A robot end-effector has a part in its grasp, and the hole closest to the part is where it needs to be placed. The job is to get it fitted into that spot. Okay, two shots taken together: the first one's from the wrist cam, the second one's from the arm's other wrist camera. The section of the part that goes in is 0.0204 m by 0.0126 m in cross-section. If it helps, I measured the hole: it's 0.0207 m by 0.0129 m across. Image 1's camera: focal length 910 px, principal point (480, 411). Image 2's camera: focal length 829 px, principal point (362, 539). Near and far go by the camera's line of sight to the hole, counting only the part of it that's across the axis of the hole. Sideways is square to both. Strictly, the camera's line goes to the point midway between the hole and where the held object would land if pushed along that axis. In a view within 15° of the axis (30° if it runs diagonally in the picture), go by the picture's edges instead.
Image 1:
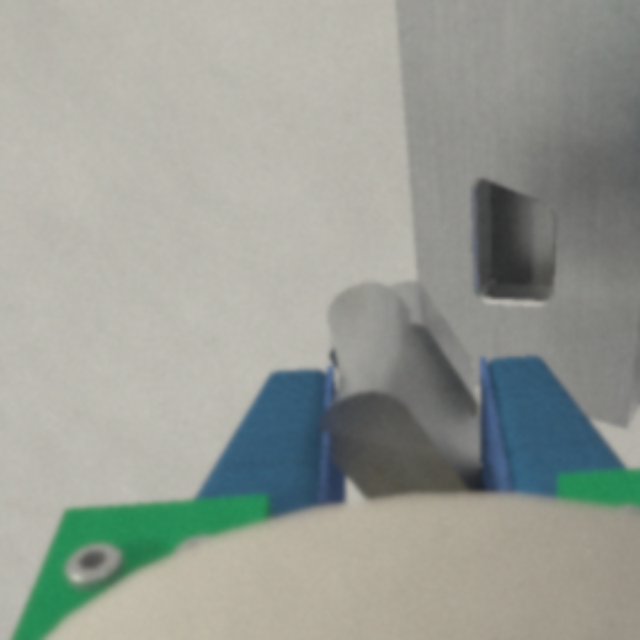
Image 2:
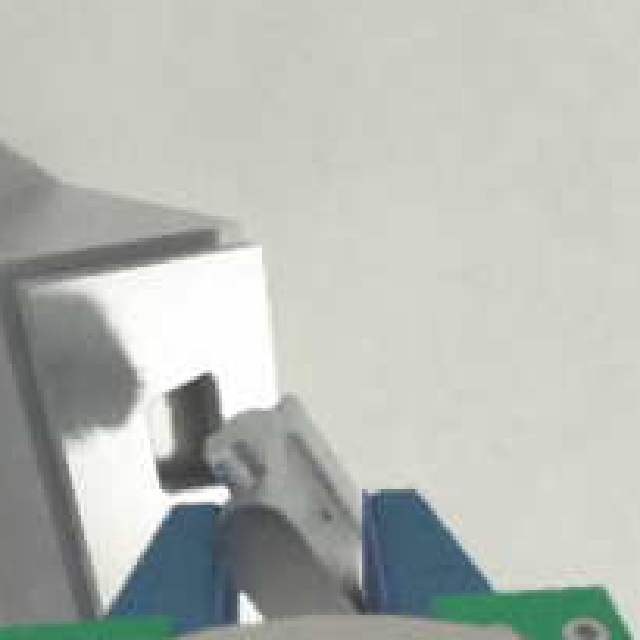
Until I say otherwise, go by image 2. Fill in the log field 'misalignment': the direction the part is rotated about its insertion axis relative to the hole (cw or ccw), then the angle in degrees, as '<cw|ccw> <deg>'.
ccw 28

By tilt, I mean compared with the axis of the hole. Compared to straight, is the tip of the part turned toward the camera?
No

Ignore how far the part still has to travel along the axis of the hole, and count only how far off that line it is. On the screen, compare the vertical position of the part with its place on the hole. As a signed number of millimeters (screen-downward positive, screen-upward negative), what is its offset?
-5.4 mm

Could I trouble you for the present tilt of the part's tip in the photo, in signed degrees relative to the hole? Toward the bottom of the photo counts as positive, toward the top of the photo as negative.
-25°

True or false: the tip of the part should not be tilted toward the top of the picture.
True

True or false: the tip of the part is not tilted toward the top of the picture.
False

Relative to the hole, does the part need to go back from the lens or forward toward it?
Forward toward the lens, 1.8 mm.

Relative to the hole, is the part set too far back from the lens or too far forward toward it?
Too far back from the lens, 1.8 mm.

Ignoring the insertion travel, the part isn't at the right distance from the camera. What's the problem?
It's too far from the camera.
